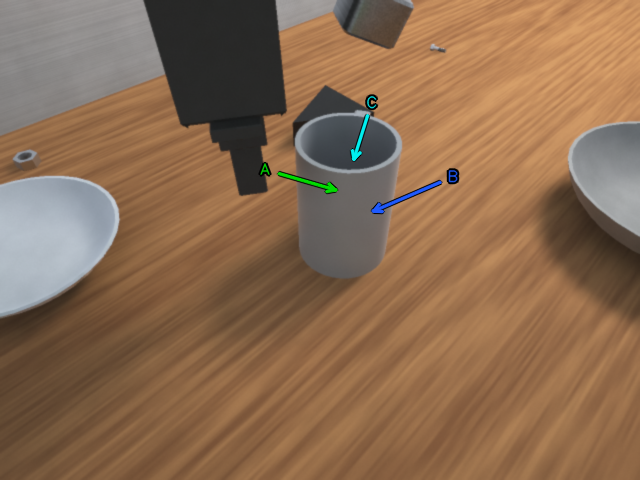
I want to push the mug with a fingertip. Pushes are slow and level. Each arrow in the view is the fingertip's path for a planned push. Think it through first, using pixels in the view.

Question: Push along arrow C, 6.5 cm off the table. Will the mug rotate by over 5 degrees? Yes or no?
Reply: Center of mass: (346, 198)
Path: (367, 115) to (353, 159)
The line of the push goes through the center of mass.
That leaves almost no lever to turn it.
Answer: No
